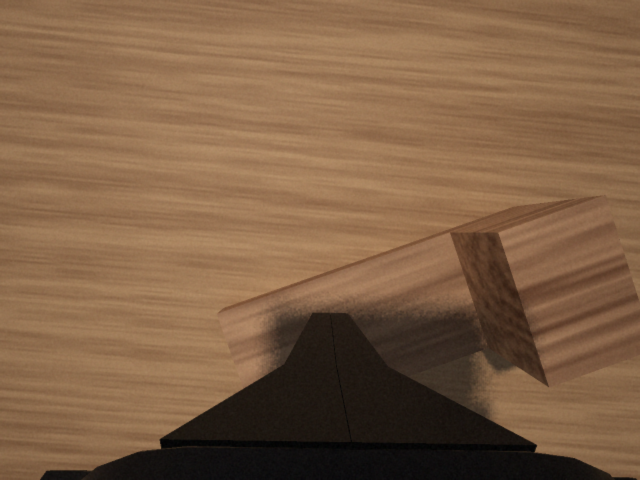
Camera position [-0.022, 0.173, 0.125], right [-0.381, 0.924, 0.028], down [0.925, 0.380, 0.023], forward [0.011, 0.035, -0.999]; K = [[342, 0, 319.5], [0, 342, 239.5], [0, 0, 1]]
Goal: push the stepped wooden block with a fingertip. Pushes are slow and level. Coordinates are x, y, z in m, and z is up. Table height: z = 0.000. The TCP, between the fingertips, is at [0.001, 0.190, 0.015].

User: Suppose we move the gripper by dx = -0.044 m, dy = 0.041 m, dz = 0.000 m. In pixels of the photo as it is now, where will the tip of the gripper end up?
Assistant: [497, 239]

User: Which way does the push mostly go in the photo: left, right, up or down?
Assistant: right

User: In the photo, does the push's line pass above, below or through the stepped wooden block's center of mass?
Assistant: Above it

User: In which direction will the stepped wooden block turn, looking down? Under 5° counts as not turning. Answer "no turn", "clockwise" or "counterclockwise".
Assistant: clockwise
